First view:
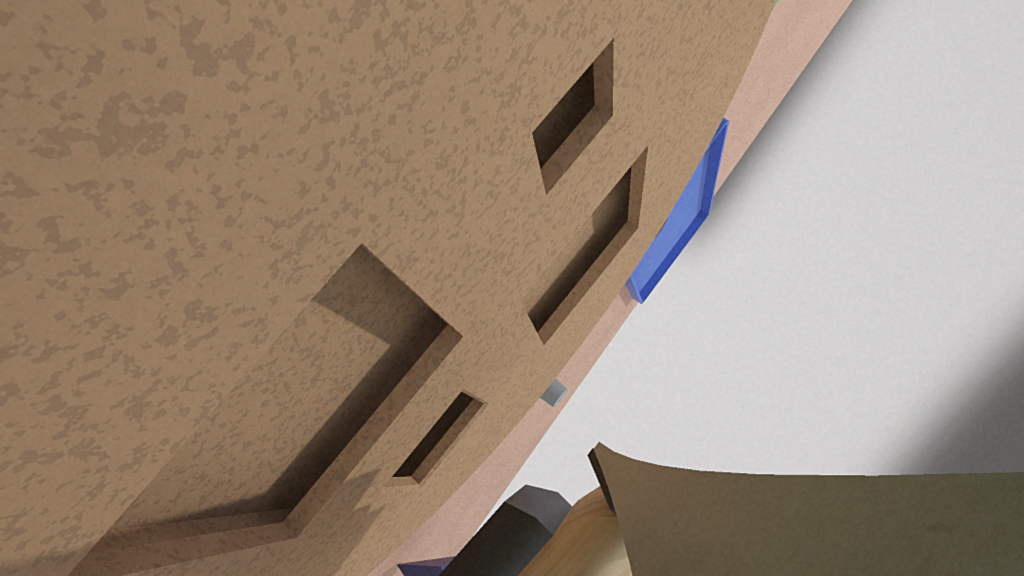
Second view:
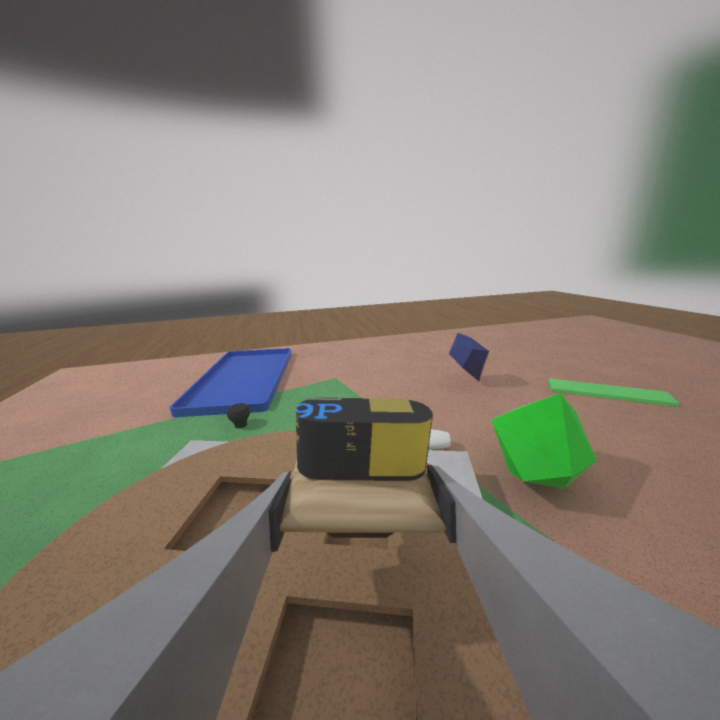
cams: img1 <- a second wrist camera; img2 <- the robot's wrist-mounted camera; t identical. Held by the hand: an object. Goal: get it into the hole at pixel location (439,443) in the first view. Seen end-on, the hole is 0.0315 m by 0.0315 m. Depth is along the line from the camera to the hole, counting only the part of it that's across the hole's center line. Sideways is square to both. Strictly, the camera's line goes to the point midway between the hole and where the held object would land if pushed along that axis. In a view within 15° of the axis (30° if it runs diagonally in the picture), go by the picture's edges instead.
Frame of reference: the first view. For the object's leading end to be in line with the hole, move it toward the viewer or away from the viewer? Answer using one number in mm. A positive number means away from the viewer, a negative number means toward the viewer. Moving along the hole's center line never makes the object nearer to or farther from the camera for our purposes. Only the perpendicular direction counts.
23.3

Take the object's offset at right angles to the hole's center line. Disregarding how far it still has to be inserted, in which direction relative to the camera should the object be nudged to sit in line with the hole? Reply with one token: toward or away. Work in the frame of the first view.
away
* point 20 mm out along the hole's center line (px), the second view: (358, 489)

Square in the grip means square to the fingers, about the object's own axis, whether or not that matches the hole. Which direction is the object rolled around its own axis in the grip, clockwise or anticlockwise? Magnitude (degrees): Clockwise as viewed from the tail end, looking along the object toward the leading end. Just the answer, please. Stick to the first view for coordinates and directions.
anticlockwise, 1°

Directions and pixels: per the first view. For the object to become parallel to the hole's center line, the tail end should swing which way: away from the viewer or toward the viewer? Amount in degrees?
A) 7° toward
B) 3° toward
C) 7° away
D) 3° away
B

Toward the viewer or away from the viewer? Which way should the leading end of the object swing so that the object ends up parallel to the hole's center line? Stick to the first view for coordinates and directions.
away
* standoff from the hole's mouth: 26.8 mm
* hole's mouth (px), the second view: (360, 519)
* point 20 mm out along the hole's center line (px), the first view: (492, 491)
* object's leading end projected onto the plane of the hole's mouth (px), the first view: (402, 449)
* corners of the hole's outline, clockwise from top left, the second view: (337, 495), (389, 499), (388, 547), (325, 542)
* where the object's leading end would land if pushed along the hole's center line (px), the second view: (361, 561)
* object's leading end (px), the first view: (484, 526)
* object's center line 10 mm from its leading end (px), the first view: (516, 560)

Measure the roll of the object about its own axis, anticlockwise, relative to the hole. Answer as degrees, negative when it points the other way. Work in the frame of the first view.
9

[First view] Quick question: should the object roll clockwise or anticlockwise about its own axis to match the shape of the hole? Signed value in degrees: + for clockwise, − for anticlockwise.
9
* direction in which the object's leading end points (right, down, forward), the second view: [-0.04, 0.95, 0.31]
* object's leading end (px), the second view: (358, 517)
